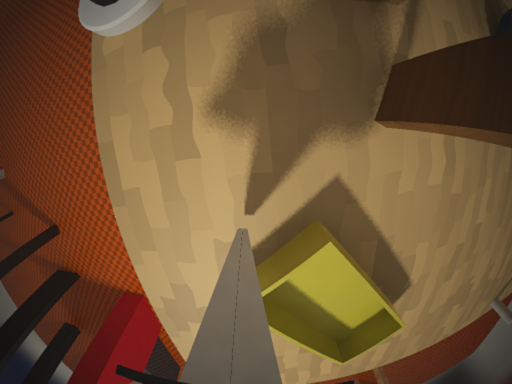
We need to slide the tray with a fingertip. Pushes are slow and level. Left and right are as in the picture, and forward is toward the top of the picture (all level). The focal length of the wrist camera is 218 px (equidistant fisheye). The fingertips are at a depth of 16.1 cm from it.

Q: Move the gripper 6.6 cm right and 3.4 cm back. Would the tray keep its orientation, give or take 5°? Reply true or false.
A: false
